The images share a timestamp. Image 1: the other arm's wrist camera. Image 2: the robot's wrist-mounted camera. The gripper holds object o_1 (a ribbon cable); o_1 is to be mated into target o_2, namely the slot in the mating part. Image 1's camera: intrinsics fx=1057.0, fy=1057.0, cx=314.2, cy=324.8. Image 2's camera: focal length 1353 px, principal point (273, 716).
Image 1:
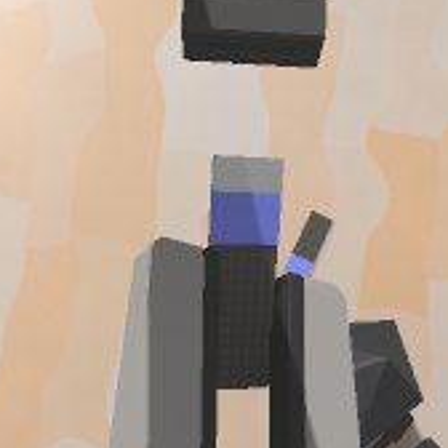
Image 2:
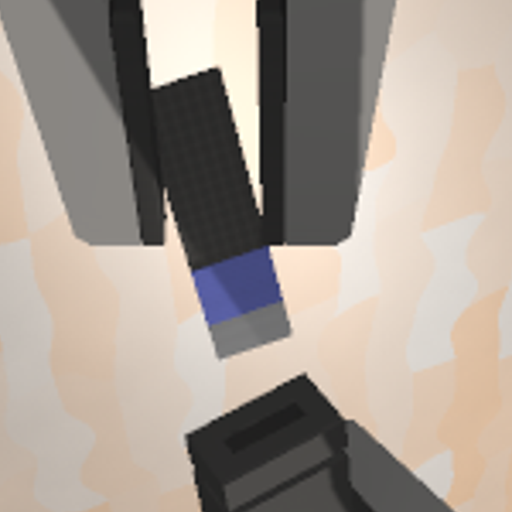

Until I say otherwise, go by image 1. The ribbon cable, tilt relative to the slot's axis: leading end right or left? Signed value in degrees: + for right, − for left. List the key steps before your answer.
Leading end at (248, 157)
20 mm back along its center line: (238, 327)
If it were straight, that would be at (243, 329)
The difference has a component of 5.1 px left
At about 8.68 px/mm, that's 5.1 / 8.68 = 0.6 mm
Its back end leans asin(0.6 / 20) = 2° that way, so its leading end points right
=> 2
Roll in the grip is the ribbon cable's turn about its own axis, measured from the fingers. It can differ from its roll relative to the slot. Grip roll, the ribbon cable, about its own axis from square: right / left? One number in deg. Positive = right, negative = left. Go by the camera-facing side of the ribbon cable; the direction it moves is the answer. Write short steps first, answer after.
Across its leading end, its midline runs from (214, 155) to (282, 159)
Square in the fingers, that would run from (217, 155) to (279, 158)
So it's rolled about 12° left
=> -12
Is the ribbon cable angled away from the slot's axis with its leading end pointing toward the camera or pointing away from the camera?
toward
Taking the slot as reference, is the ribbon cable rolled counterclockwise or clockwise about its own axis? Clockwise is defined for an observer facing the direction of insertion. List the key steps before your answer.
Across its leading end, its midline runs from (214, 155) to (282, 159)
Matched to the slot, that would run from (212, 154) to (284, 159)
So it's rolled about 17° clockwise
=> clockwise
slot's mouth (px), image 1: (252, 50)
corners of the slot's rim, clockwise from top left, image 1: (211, 43), (293, 49), (292, 57), (210, 52)
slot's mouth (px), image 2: (264, 425)
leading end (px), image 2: (254, 345)
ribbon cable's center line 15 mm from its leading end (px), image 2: (215, 210)
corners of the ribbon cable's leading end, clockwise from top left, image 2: (217, 356), (290, 331), (292, 335), (218, 360)
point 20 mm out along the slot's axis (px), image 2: (244, 293)
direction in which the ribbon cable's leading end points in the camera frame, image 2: [0.25, 0.71, 0.65]
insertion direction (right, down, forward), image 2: [0.09, 0.48, 0.87]
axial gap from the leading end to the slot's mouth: 13.1 mm
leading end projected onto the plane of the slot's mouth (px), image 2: (267, 428)
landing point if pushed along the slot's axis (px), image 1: (252, 48)
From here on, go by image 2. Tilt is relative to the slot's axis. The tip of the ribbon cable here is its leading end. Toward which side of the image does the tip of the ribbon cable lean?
Right
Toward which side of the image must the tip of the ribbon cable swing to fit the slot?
Left
